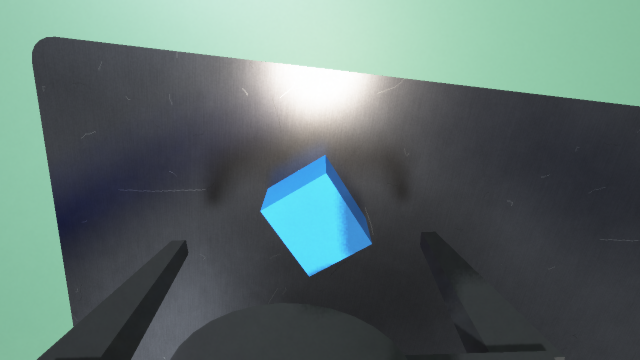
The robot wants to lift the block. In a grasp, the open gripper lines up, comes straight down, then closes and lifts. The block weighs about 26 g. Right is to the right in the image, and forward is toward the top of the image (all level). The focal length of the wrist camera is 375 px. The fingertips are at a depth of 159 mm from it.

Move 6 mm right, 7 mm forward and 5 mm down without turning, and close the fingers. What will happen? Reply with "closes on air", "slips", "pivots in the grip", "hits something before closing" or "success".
success

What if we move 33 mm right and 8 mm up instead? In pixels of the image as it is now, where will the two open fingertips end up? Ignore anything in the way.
(262, 257) and (508, 248)

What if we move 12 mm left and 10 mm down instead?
(167, 234) and (387, 227)

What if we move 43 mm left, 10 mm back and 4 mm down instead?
(97, 262) and (319, 254)
